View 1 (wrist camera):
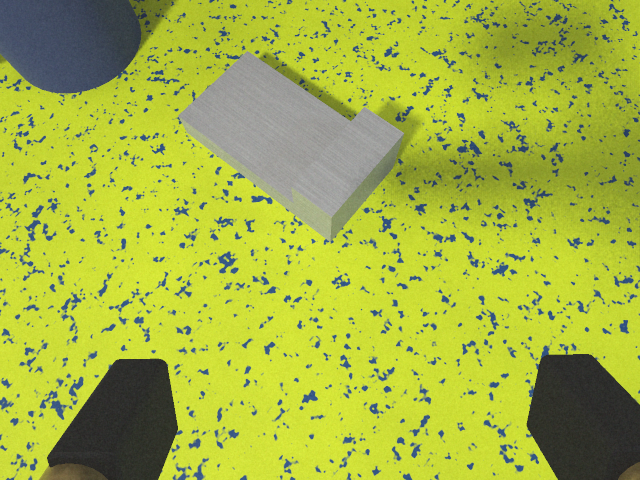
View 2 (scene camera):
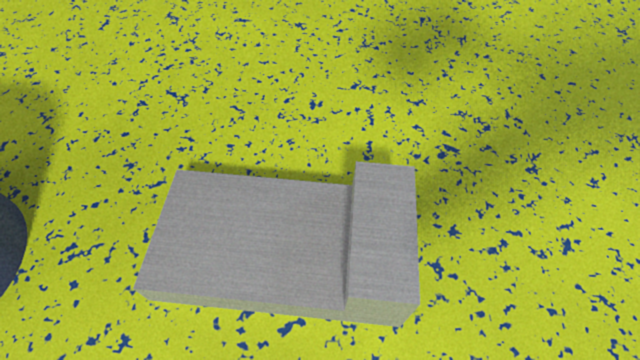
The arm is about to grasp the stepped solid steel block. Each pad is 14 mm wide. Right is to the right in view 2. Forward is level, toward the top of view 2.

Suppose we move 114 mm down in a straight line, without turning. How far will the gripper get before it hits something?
All the way
